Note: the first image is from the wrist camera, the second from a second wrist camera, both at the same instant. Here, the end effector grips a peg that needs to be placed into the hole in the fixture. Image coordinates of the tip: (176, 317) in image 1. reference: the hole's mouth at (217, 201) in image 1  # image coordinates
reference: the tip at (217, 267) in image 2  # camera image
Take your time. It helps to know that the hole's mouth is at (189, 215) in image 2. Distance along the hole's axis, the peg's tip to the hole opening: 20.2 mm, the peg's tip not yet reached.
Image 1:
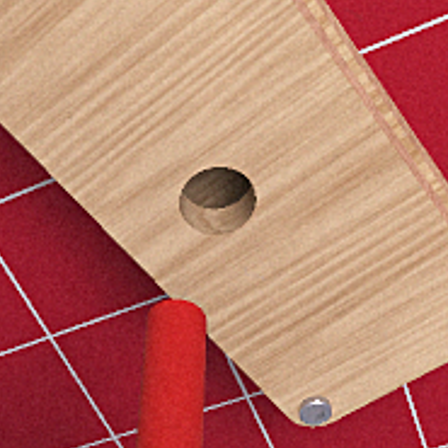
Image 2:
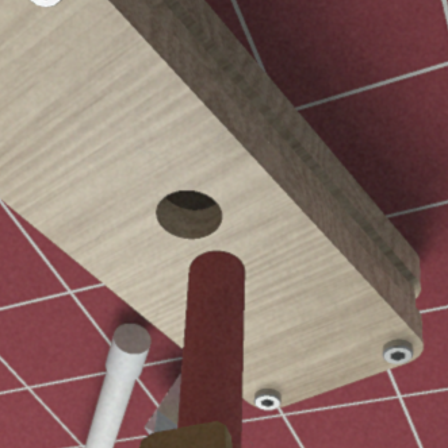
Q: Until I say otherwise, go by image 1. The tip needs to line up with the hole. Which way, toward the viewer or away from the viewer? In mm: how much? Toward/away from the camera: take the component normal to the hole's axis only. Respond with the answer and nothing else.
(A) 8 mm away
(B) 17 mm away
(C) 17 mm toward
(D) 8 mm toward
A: D

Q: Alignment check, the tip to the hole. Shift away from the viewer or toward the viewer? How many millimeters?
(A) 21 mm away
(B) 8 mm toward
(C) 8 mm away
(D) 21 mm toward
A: B

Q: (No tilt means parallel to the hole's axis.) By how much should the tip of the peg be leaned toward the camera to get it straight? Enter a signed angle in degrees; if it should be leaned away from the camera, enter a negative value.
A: -5°

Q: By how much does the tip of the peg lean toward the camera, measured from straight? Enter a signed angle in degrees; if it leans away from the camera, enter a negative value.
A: 5°
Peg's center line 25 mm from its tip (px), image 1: (169, 437)
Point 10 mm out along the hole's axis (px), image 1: (219, 236)
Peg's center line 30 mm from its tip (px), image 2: (210, 404)
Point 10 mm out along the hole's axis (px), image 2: (183, 254)
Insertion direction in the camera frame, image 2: [0.12, -0.85, 0.51]
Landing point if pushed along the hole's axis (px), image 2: (226, 184)
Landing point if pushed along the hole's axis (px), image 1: (176, 244)
